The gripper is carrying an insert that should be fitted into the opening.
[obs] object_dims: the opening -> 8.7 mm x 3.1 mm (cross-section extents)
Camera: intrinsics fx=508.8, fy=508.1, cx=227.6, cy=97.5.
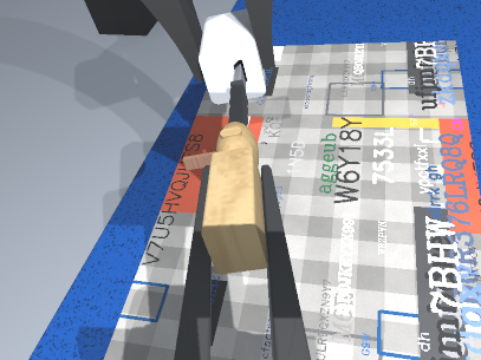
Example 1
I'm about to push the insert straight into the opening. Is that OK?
Yes. It's lined up and straight, so guide it straight in.
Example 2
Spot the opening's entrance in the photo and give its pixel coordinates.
[240, 71]
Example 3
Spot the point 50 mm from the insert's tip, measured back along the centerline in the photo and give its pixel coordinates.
[237, 175]
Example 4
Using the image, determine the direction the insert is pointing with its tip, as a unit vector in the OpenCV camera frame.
[0.03, -0.55, 0.84]
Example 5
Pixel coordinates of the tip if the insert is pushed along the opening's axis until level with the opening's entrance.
[240, 71]
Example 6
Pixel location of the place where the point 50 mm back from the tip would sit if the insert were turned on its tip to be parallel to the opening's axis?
[237, 175]
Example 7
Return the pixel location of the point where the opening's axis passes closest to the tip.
[240, 73]
